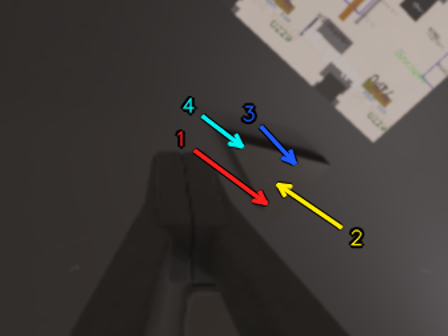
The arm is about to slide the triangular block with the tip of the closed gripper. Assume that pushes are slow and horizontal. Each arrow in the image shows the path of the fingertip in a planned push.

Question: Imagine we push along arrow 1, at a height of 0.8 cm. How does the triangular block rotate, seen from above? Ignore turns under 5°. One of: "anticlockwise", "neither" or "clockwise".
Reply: anticlockwise
